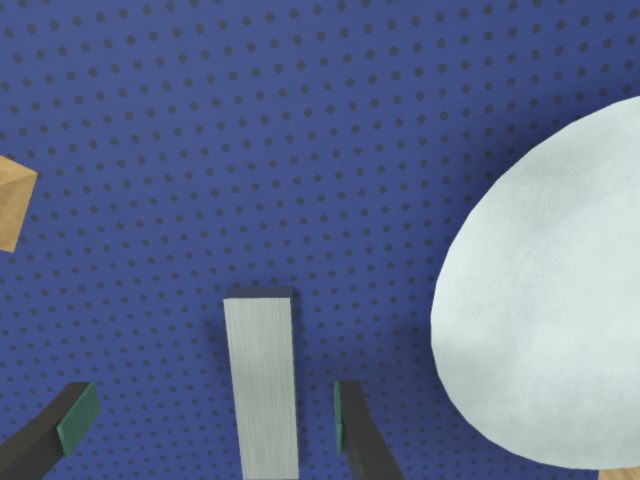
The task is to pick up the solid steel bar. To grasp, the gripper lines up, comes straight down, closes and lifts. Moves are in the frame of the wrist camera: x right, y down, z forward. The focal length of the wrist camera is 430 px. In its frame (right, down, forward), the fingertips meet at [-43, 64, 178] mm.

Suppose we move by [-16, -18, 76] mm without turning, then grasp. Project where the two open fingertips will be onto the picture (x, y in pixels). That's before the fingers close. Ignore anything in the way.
[137, 319] and [303, 317]

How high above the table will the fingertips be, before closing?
7 mm

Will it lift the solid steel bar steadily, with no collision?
No.

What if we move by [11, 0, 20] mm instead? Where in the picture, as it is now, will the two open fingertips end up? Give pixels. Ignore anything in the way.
[145, 380] and [357, 378]

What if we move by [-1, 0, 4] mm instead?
[101, 392] and [332, 391]
